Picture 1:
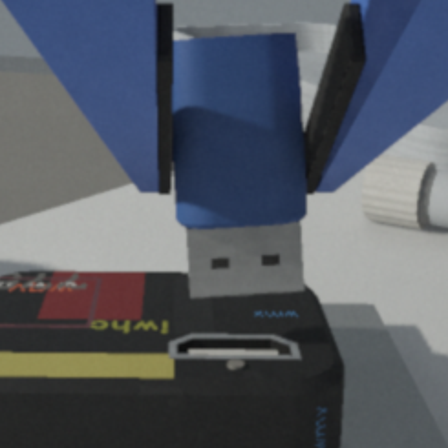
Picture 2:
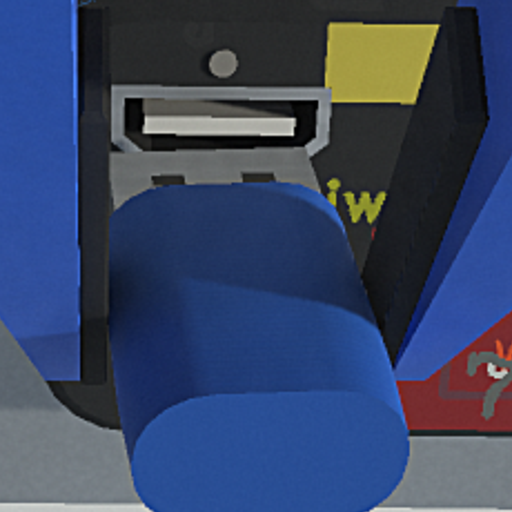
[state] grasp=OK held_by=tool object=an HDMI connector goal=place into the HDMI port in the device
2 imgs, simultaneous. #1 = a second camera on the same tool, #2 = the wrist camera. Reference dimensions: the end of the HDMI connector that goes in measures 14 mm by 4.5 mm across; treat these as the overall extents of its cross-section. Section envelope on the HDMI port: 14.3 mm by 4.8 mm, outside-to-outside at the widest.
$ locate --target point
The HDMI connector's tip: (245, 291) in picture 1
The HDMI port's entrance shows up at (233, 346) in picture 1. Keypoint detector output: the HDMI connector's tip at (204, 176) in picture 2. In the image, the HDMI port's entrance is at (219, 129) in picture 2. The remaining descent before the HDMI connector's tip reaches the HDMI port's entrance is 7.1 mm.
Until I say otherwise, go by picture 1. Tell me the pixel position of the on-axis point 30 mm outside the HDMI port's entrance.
(239, 113)

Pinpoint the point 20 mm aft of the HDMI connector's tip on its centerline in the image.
(236, 132)

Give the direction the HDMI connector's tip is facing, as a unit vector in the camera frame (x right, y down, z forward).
[0.06, 0.99, 0.09]

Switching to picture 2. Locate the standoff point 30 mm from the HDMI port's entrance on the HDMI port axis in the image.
(250, 302)

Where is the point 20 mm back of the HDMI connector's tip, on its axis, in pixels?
(242, 340)

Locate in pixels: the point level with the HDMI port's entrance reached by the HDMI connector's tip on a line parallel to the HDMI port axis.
(199, 141)

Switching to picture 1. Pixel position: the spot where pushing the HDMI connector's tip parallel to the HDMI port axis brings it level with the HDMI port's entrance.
(244, 343)

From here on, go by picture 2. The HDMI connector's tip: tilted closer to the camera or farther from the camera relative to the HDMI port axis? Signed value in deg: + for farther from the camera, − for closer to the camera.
-10

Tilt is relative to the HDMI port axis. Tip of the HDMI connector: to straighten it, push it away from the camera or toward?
Away

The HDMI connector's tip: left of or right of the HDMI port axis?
Left

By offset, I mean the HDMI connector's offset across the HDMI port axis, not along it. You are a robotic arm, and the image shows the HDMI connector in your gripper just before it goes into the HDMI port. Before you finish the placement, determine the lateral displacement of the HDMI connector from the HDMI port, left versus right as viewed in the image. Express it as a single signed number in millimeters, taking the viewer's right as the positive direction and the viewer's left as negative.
-1.6 mm

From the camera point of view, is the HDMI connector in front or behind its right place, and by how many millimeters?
Behind, 0.6 mm

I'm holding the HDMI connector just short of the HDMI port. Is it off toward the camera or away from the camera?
It's off away from the camera.

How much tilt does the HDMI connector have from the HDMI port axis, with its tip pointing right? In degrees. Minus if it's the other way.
-2

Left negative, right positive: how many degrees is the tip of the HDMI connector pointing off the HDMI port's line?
-2°
